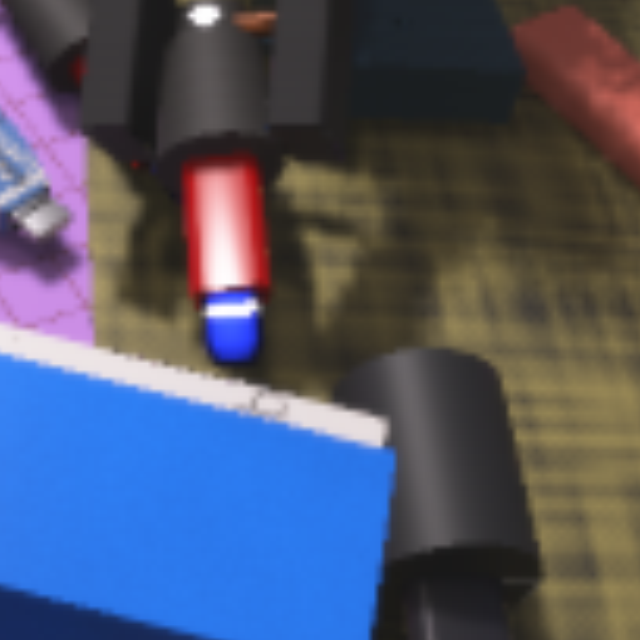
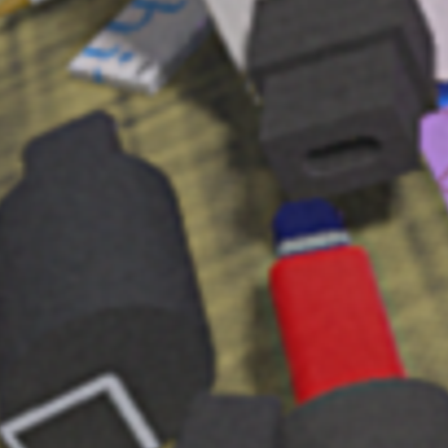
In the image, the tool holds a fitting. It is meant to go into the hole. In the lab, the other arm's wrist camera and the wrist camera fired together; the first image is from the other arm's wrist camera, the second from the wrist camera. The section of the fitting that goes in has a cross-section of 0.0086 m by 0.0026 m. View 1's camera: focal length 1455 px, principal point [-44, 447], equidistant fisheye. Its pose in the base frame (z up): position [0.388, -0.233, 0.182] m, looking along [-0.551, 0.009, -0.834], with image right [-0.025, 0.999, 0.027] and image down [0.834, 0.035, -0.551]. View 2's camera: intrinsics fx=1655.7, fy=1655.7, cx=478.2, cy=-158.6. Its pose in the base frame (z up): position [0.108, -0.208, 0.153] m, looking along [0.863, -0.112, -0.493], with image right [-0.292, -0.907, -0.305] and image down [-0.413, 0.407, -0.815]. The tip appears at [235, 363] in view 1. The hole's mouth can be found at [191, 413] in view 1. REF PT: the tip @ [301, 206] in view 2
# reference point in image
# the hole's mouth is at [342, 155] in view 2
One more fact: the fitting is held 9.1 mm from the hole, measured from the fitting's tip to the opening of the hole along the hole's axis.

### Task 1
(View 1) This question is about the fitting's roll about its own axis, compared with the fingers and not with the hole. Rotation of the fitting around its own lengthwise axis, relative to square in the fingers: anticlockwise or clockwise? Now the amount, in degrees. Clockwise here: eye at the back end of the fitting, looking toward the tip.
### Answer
Anticlockwise, 6 degrees

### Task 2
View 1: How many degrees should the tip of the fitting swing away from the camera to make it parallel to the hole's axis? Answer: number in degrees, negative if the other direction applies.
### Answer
-1

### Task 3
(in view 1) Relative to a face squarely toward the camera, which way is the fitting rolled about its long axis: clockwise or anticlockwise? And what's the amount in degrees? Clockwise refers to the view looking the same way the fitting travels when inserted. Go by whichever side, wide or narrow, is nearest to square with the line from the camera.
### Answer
Unclear from this view: somewhere between 34 degrees clockwise and 6 degrees anticlockwise. A closer look or another angle would help.

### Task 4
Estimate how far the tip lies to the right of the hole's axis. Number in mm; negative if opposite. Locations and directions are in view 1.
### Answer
4.5

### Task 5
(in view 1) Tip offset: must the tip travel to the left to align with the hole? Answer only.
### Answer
Yes

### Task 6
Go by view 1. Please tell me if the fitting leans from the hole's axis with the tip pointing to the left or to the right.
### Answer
Right

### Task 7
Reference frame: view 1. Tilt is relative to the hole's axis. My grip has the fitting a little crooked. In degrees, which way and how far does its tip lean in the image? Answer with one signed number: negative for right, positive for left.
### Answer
-13°

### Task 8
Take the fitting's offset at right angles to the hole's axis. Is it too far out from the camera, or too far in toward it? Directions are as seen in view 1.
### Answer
Too far in toward the camera, 1.4 mm.

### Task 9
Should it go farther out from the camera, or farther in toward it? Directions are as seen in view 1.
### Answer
Farther out from the camera, 1.4 mm.

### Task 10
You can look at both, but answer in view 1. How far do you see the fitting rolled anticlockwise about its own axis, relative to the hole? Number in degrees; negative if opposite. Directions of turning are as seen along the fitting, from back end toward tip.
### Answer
-17
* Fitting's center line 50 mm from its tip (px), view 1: [216, 114]
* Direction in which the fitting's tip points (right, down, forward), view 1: [-0.06, 0.84, -0.54]
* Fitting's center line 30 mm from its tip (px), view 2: [348, 380]
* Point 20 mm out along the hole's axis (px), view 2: [339, 271]
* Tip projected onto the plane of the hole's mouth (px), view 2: [304, 156]
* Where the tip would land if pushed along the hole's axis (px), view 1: [224, 414]

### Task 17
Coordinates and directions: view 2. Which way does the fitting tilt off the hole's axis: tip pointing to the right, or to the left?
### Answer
Left

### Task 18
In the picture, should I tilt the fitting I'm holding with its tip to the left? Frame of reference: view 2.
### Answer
No
